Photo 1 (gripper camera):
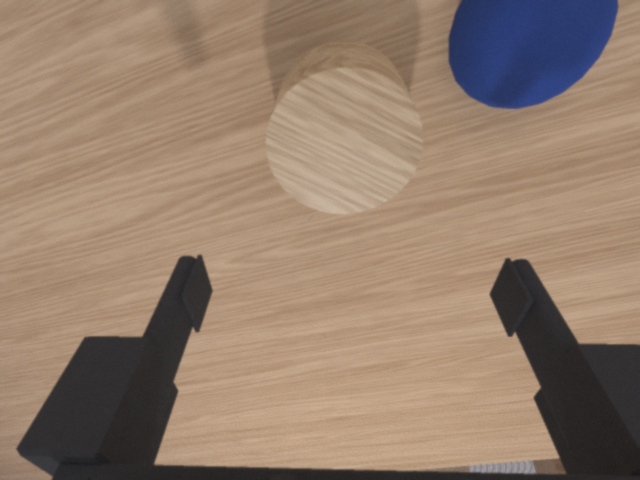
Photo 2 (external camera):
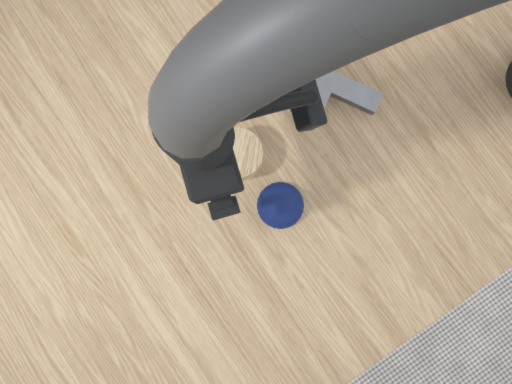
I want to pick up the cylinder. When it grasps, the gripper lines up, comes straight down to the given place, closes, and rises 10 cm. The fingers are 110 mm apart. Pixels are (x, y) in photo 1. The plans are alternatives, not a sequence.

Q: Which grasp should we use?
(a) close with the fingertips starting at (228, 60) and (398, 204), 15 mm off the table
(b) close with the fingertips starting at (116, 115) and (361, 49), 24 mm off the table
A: (a)

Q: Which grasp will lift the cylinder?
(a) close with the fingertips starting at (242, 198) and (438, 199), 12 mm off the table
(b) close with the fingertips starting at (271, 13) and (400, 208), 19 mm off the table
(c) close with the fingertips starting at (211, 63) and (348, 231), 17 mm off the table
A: (b)

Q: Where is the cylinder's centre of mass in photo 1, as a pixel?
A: (342, 130)
